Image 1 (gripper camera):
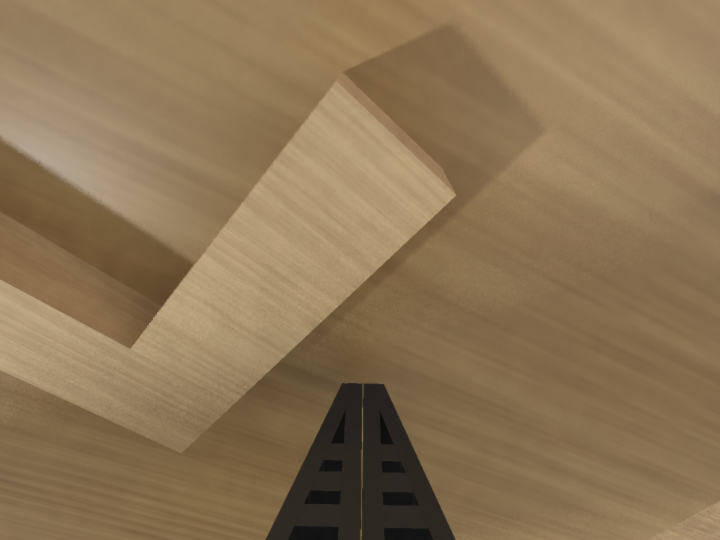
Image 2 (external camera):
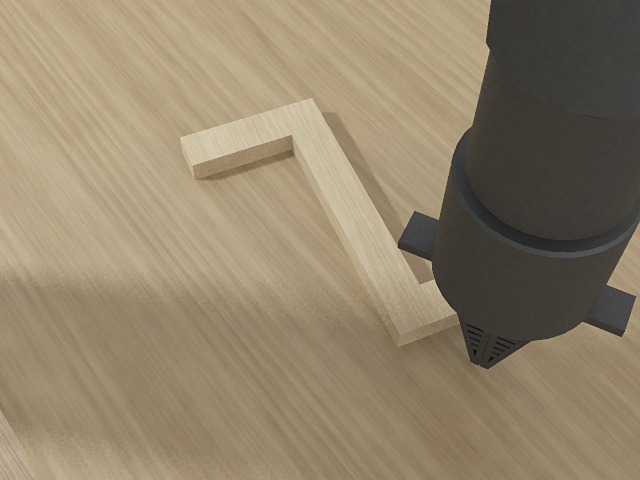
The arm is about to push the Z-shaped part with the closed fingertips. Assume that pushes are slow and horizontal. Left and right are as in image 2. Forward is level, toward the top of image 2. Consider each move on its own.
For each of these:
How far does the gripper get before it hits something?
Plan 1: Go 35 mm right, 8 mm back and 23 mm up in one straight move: All the way
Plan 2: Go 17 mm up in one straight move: All the way
